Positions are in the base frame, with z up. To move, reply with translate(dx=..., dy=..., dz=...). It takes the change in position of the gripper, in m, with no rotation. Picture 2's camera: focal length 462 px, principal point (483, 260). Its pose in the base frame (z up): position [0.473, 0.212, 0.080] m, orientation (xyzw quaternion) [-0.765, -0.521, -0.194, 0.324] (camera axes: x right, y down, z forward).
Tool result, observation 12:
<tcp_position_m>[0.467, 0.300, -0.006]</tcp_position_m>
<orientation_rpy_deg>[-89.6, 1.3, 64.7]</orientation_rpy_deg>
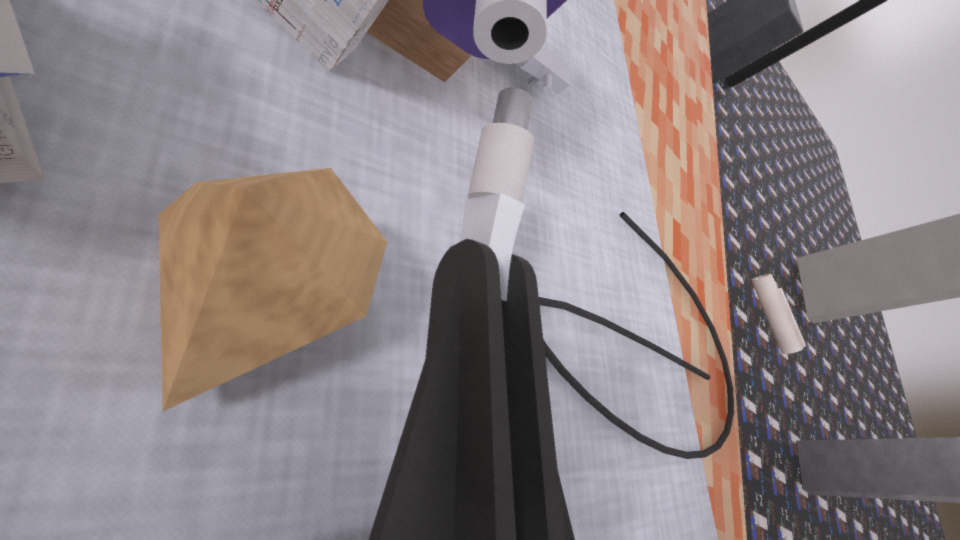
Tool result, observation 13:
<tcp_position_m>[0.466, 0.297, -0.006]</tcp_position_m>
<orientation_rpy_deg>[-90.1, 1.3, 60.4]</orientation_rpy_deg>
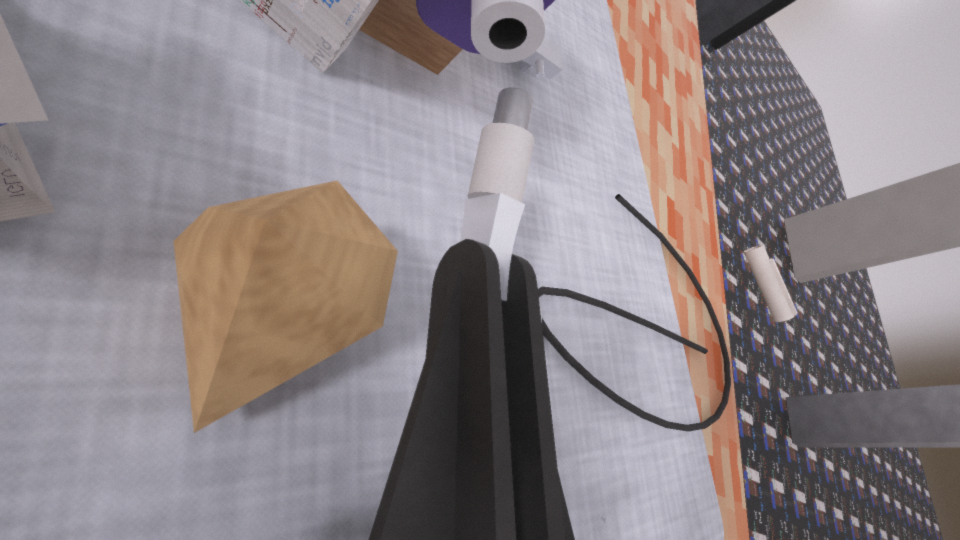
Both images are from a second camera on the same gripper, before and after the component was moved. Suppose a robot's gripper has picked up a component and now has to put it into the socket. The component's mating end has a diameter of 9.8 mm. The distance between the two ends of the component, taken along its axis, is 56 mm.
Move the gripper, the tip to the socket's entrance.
translate(dx=-0.014, dy=-0.003, dz=0.007)

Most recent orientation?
[-90.1, 1.3, 60.4]

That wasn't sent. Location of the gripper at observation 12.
[0.467, 0.300, -0.006]
